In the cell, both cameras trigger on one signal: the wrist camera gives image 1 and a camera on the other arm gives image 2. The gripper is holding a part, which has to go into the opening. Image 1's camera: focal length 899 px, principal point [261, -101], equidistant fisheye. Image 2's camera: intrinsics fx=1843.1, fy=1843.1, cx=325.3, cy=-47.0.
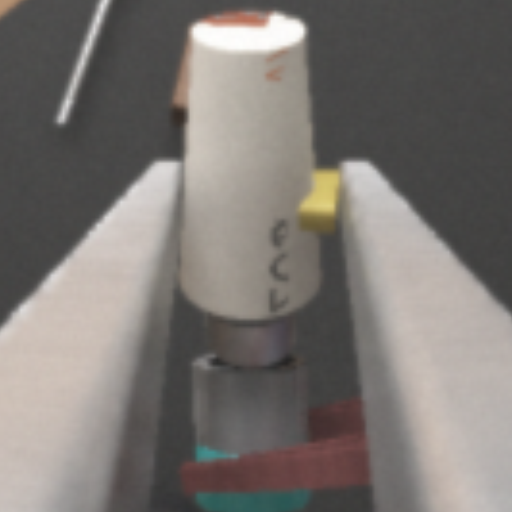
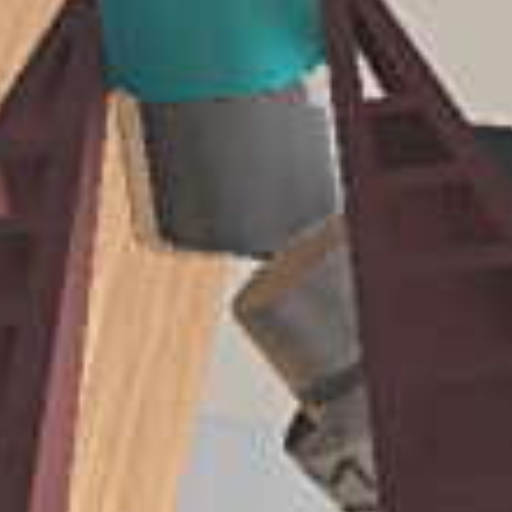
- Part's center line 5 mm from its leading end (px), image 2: [328, 306]
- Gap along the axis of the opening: 4.1 mm
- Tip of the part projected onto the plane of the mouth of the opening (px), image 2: [286, 216]
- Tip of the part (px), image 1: [250, 340]
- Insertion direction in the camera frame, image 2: [-0.11, -0.96, -0.24]
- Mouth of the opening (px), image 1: [251, 360]
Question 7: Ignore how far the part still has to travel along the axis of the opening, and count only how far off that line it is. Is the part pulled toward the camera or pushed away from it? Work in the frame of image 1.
pulled
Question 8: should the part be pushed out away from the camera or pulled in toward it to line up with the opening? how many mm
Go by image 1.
pushed out away from the camera, 4.1 mm
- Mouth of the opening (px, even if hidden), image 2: [238, 218]
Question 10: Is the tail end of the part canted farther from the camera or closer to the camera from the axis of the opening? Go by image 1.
Closer
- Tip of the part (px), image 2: [292, 261]
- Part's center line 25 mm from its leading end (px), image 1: [249, 205]
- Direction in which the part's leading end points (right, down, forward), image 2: [-0.60, -0.79, -0.13]
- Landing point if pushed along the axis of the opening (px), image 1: [251, 365]
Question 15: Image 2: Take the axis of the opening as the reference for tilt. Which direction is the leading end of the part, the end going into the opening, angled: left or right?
left
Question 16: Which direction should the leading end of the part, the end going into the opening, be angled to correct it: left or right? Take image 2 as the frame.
right
